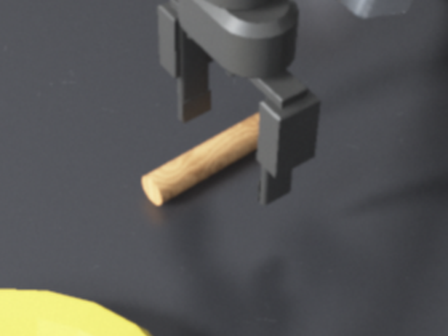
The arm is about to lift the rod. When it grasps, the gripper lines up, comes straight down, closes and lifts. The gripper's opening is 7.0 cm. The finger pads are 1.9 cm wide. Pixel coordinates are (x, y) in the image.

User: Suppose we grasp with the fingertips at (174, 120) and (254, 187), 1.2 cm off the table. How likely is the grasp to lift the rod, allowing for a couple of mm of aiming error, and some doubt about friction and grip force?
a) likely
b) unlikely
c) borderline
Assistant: c
